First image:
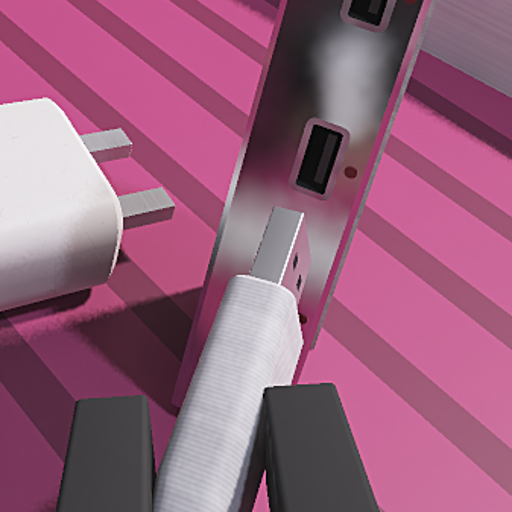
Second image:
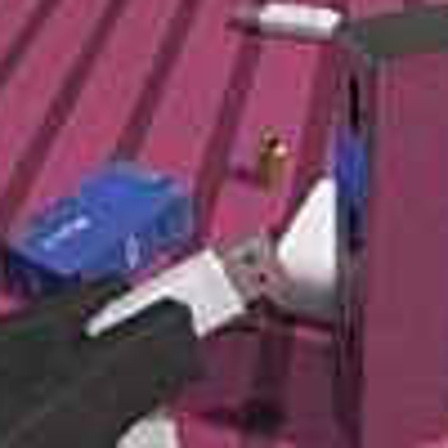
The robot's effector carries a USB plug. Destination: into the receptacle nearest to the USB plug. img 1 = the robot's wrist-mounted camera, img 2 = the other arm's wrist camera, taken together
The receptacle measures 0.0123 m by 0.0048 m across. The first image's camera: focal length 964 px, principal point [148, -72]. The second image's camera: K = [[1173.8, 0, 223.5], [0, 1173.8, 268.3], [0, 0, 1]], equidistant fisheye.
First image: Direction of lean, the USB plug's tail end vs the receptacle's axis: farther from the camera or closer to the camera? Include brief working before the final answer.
If it were straight, the USB plug would be seen about 40° from end-on
It's seen about 60° from end-on
Its tail end leans 60 - 40 = 20° farther from the camera, so its tip points closer to the camera
Answer: farther
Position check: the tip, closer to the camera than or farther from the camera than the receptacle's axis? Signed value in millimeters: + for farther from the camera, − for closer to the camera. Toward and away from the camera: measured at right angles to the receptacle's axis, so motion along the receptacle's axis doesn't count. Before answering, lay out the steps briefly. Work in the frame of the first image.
The first image: tip at [293, 233], receptacle at [318, 159]
The second image: tip at [276, 252], receptacle at [353, 231]
Let g be the gap along the axis, d the offset away from the first image's camera, and s the offset to the right in the first image
s ≈ 0.1 mm
In the first image it looks 11.0 mm out along the axis: 0.58 g + 0.81 d = 11.0
In the second image it looks 17.2 mm out along the axis: 0.95 g + 0.21 d - 0.25 s = 17.2
Solving: g = 18.0 mm, d = 0.7 mm
Answer: 0.7
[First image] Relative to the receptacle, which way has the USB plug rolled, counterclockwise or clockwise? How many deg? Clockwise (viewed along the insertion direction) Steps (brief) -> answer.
Across its tip, its midline runs from [278, 229] to [308, 237]
Matched to the receptacle, that would run from [278, 227] to [308, 239]
So it's rolled about 15° counterclockwise
Answer: counterclockwise, 15°
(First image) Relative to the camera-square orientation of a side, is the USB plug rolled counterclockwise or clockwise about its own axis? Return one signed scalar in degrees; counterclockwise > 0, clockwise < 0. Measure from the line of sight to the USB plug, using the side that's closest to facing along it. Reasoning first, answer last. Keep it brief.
Across its tip, its midline runs from [278, 229] to [308, 237]
Square to the camera, that would run from [278, 227] to [308, 239]
So it's rolled about 16° counterclockwise
Answer: 16
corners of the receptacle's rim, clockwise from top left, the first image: [314, 123], [343, 134], [323, 195], [295, 184]
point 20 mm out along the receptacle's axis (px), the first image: [290, 238]
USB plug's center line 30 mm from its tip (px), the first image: [222, 441]
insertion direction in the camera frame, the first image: [0.35, -0.34, 0.87]
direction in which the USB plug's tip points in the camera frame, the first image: [0.39, -0.63, 0.68]
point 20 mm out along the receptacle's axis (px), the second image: [267, 252]
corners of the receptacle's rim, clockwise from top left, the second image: [348, 202], [357, 214], [356, 259], [348, 247]
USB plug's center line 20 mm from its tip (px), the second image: [195, 298]
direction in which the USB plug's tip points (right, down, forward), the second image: [0.87, -0.49, 0.00]
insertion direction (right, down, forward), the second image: [0.95, -0.23, 0.22]
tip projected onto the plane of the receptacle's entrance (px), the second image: [353, 233]
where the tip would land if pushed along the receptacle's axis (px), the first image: [318, 163]
